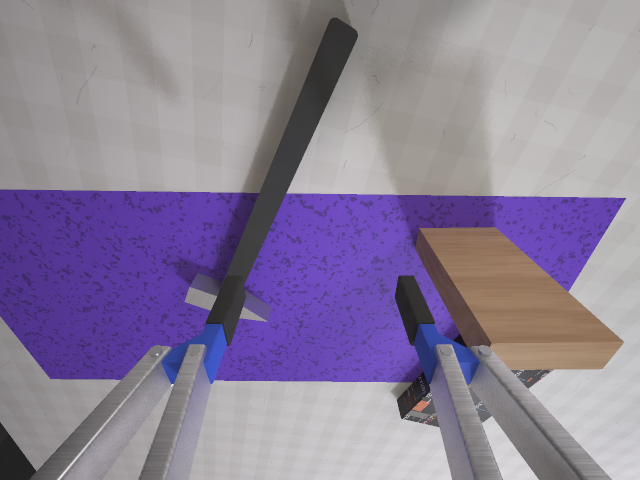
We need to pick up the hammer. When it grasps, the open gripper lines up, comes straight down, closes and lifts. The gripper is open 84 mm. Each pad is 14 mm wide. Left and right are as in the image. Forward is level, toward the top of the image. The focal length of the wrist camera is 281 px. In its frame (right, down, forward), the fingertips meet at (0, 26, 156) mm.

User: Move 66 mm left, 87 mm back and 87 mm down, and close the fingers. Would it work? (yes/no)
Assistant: no

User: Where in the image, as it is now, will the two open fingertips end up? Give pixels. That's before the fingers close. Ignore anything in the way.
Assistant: (209, 296) and (295, 296)

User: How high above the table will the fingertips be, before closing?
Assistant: 5 mm

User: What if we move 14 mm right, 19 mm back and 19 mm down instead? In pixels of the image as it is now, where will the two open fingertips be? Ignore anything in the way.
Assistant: (277, 290) and (407, 290)

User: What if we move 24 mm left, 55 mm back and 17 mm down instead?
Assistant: (226, 331) and (345, 331)

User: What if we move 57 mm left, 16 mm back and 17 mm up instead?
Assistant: (134, 331) and (292, 331)
